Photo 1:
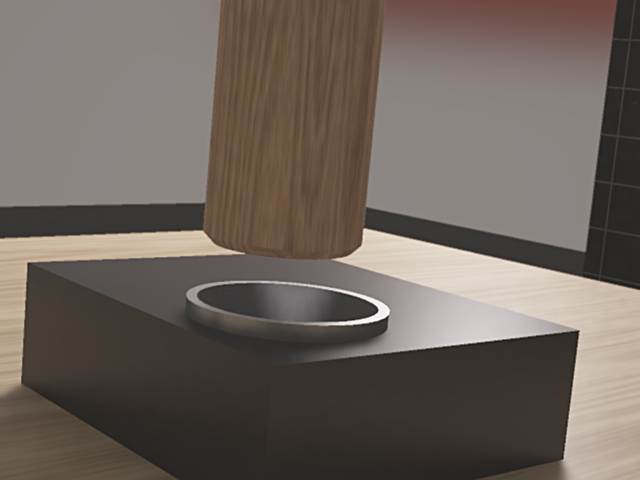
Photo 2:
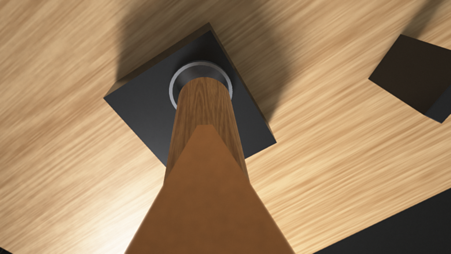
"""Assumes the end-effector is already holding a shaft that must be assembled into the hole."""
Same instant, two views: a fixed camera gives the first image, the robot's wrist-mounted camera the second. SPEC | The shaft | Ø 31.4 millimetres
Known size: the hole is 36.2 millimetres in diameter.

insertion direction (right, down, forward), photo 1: [-0.09, 0.99, 0.15]
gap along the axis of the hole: 10.7 mm
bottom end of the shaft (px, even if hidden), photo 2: (204, 100)
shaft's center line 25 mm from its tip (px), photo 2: (205, 120)
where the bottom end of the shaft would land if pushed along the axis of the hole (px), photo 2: (204, 93)
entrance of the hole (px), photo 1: (288, 301)
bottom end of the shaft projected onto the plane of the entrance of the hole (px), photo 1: (277, 299)
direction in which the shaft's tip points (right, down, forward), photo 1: [-0.09, 0.98, 0.15]
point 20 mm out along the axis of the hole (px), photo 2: (201, 106)
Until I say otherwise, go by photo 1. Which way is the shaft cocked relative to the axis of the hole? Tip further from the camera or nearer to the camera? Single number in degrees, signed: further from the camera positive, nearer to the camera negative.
0
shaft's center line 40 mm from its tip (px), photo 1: (300, 41)
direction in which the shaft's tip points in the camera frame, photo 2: [-0.08, -0.49, 0.87]
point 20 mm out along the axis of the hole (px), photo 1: (296, 201)
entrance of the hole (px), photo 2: (201, 92)
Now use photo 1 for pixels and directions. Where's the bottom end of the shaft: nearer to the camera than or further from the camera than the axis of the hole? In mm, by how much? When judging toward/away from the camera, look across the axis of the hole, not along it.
further, 0.5 mm
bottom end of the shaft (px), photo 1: (282, 246)
